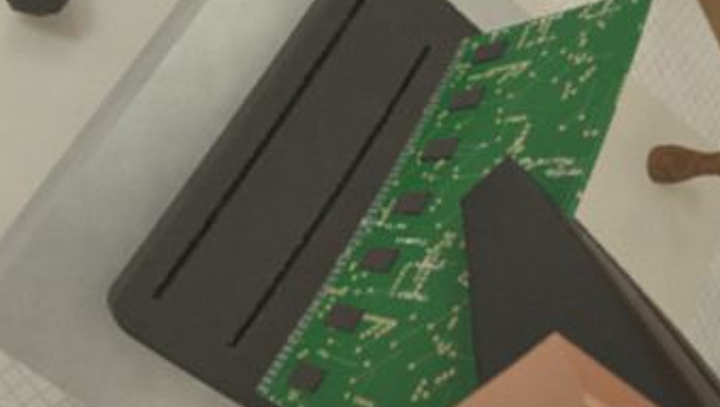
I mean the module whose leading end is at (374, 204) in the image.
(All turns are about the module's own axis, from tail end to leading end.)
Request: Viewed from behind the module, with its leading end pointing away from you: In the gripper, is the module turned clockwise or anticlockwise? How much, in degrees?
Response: clockwise, 4.4 degrees

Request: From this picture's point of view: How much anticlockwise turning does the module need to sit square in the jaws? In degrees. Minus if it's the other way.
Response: 4.4
